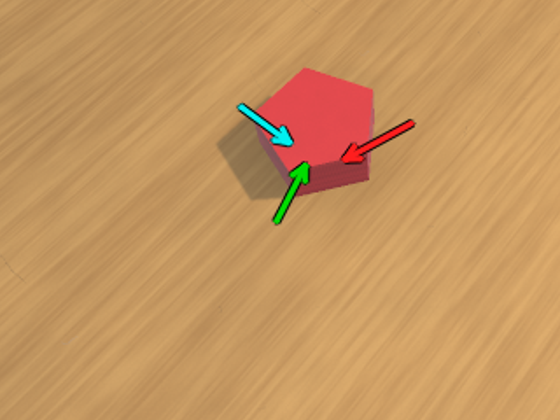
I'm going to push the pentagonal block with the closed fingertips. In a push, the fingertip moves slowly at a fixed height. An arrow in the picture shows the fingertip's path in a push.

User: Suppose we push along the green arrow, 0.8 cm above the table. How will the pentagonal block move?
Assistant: It slides along with almost no turn.
